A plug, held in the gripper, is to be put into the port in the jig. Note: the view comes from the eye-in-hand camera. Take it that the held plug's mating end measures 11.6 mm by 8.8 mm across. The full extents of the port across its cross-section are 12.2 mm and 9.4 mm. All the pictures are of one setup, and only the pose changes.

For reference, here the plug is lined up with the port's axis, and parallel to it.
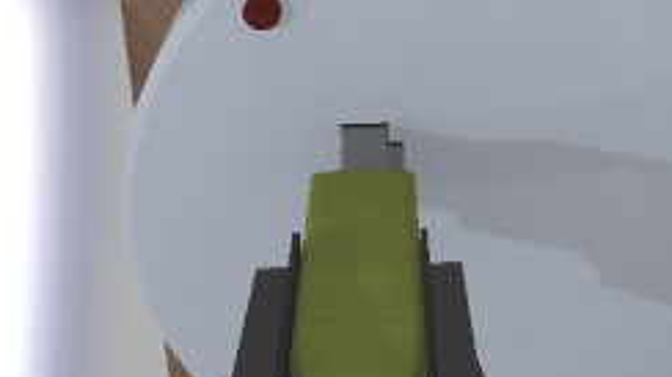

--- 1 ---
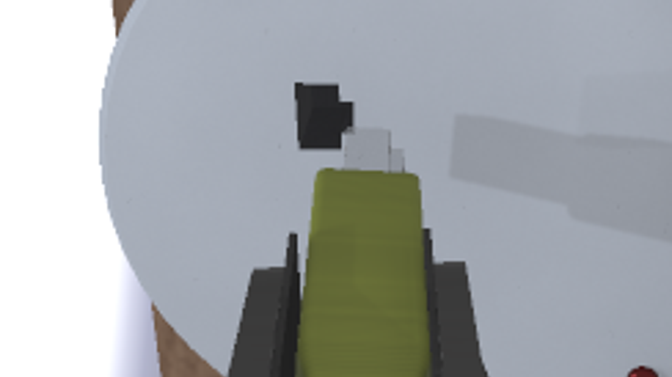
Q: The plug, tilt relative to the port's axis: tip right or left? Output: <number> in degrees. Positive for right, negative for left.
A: -5
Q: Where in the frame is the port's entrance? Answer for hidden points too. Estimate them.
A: (318, 117)
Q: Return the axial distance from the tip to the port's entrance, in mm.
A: 11 mm

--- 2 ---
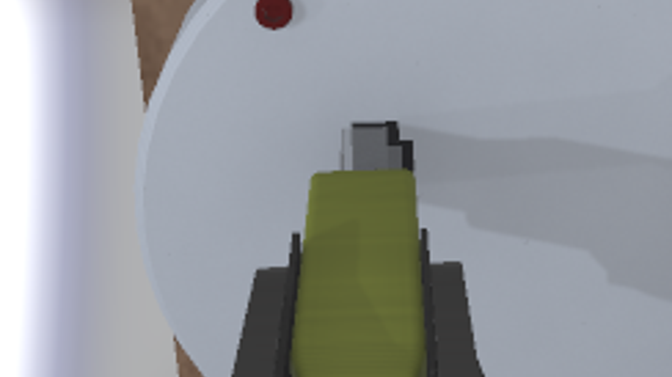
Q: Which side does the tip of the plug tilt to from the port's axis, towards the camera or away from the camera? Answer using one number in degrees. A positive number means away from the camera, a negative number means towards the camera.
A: 0
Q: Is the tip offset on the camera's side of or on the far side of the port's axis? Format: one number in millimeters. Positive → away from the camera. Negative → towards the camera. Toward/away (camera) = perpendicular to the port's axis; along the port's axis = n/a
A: 0
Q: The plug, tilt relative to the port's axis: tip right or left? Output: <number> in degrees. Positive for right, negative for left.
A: 0
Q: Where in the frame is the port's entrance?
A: (375, 157)
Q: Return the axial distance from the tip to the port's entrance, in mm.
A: 2 mm

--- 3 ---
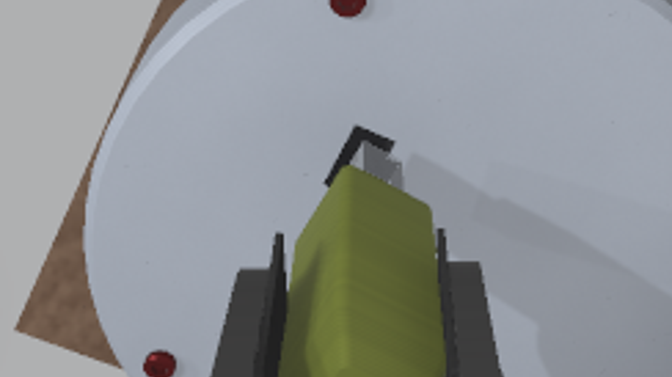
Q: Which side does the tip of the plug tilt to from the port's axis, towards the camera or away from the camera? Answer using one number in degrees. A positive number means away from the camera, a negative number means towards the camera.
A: 6
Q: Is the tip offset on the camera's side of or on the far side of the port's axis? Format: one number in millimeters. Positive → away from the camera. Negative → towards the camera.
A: -2
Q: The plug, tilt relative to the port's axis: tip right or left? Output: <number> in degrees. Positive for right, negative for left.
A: 0
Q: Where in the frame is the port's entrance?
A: (359, 163)
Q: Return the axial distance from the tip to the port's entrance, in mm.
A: 8 mm

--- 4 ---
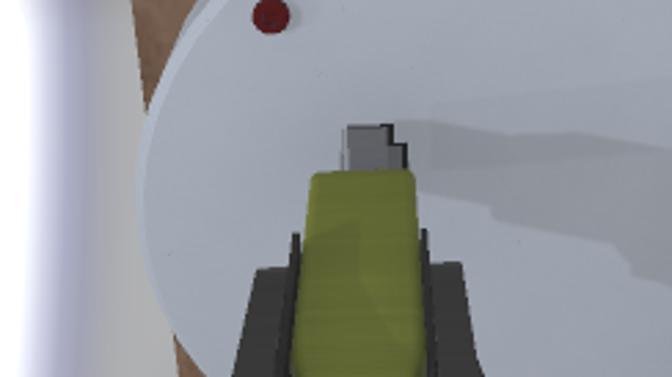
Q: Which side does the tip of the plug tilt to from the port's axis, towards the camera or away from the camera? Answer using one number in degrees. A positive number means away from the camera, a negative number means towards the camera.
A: 0
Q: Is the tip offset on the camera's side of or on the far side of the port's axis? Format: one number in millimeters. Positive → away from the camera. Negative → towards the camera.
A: -2
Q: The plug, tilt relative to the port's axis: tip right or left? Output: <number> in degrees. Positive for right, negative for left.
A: 0
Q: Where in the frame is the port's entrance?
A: (371, 159)
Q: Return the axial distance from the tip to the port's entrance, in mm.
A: 5 mm
